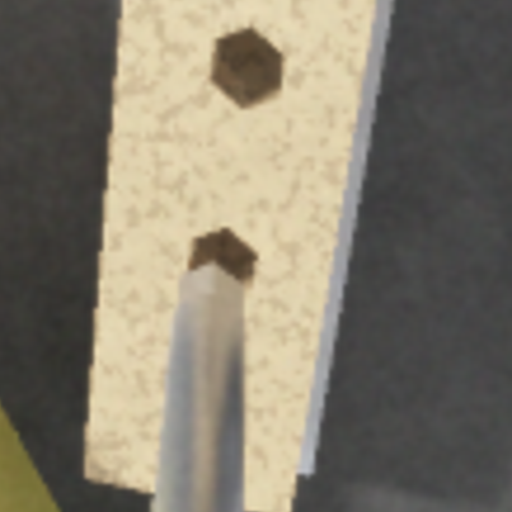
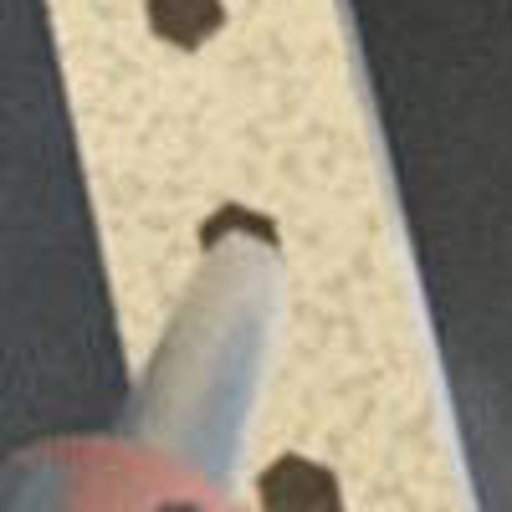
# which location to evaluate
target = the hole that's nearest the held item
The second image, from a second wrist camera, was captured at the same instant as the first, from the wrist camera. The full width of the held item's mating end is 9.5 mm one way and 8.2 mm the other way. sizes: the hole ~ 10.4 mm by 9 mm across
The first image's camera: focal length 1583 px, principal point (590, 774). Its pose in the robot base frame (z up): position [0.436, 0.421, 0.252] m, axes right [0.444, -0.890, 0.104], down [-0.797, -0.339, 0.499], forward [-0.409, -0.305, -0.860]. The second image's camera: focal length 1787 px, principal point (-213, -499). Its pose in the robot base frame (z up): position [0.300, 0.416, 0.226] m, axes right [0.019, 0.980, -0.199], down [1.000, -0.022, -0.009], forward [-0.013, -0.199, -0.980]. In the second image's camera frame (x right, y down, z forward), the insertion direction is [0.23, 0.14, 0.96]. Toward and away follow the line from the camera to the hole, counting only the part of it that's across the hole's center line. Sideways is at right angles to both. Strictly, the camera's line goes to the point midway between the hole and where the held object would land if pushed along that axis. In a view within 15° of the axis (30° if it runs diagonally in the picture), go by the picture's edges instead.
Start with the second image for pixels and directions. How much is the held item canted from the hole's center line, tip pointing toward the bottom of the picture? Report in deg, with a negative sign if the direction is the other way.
2

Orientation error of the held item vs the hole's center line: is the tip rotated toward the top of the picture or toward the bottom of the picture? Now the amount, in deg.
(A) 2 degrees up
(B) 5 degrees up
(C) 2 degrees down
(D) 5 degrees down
C

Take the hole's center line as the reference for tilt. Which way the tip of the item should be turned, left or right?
It should be turned to the left.

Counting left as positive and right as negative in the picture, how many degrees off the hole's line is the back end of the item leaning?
6°
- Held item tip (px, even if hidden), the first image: (210, 295)
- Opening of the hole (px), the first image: (222, 264)
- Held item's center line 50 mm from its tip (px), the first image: (199, 499)
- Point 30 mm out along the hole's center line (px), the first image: (195, 351)
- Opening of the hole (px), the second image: (239, 248)
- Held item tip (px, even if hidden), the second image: (243, 277)
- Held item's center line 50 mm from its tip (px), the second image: (183, 434)
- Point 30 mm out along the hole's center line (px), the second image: (244, 333)
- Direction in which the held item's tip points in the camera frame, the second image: [0.33, 0.16, 0.93]
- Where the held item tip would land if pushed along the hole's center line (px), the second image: (241, 247)
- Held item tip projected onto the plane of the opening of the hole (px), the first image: (220, 264)
